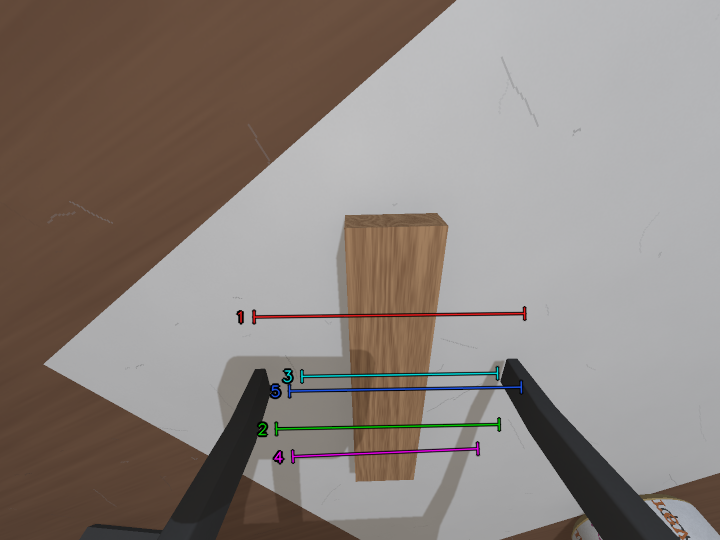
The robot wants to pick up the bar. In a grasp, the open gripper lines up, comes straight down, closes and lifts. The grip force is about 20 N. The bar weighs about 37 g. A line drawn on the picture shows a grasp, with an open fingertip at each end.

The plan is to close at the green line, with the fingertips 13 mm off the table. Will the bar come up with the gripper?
No
